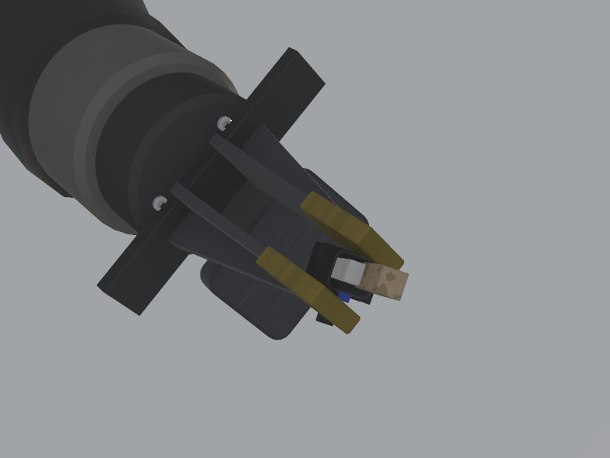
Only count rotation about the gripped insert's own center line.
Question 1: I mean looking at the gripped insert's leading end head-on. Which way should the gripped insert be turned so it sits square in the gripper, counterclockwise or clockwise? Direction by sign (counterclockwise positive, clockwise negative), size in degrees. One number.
-20
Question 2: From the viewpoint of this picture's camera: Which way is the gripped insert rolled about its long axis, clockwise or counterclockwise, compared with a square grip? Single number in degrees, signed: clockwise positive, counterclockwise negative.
-20
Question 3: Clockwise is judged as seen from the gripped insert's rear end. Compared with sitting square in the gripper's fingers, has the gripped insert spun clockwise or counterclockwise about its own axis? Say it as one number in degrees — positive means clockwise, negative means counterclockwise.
+20
